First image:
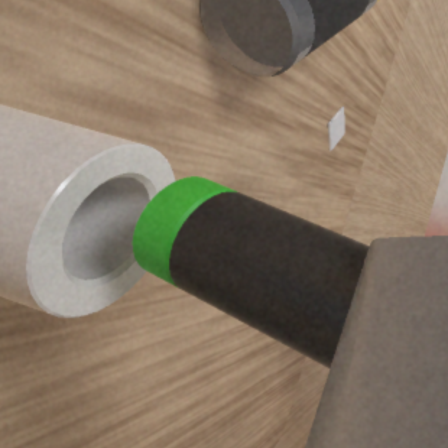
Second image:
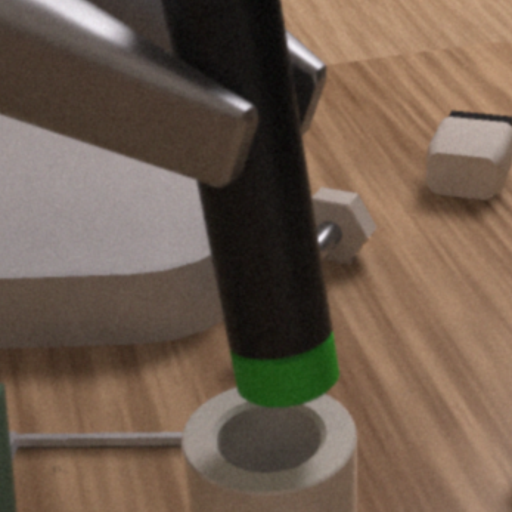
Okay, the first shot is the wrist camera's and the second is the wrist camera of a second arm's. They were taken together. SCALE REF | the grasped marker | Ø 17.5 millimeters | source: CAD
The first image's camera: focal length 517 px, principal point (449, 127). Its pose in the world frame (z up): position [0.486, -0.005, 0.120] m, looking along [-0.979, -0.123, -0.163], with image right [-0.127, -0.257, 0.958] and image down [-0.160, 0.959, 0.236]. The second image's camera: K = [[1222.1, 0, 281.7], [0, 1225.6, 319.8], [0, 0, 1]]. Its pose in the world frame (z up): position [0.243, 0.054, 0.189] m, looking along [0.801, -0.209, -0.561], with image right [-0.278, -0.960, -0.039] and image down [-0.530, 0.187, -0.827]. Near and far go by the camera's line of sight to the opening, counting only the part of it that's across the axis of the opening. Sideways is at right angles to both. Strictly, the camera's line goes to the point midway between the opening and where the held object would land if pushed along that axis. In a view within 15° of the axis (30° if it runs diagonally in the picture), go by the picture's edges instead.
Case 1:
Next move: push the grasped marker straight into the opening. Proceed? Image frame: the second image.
Not yet. Tilt the grasped marker's rear end 7° right and 10° to the near side, pivoting on its leading end. Move the grasped marker 4 mm left. Then push it straight in.
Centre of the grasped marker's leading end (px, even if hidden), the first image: (177, 223)
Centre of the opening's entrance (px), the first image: (115, 229)
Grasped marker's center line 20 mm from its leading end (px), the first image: (265, 264)
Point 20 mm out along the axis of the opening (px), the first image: (216, 261)
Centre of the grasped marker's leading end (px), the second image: (289, 385)
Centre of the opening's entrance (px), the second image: (268, 433)
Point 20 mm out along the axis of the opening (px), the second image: (263, 339)
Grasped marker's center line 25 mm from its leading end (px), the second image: (265, 248)
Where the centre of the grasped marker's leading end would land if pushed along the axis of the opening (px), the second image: (291, 432)
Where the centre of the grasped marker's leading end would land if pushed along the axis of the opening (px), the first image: (126, 207)
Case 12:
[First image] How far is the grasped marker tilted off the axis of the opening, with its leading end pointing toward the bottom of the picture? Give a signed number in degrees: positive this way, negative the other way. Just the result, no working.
-6
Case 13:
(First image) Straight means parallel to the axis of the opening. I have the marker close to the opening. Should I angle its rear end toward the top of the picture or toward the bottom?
Top
